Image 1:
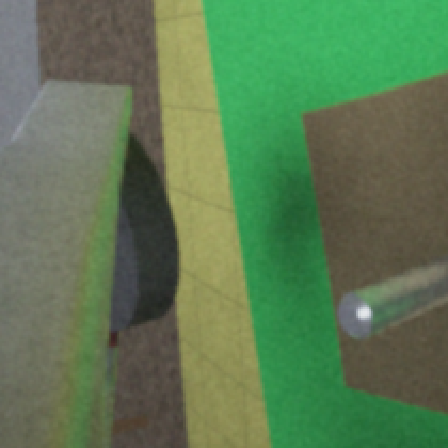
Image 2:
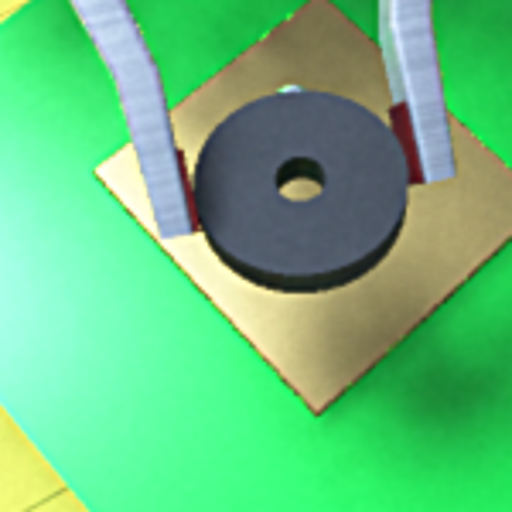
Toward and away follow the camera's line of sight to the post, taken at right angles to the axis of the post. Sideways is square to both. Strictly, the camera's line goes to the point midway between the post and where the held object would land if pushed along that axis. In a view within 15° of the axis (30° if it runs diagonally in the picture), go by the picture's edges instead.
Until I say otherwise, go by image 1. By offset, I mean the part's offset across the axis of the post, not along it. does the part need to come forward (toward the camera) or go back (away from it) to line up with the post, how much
forward, 22.3 mm
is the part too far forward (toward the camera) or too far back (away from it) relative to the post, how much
too far back, 22.3 mm
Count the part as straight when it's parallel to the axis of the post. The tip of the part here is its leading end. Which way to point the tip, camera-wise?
Toward the camera.
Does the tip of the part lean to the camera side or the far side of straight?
It leans to the far side, by 6°.
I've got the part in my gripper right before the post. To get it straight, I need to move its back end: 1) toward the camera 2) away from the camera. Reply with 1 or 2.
2
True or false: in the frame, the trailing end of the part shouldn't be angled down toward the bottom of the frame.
True
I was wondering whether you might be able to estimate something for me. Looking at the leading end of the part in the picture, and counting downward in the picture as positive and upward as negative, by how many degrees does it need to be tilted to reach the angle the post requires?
+5°
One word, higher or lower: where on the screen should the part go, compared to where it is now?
lower
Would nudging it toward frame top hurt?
Yes
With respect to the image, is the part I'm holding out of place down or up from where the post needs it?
up
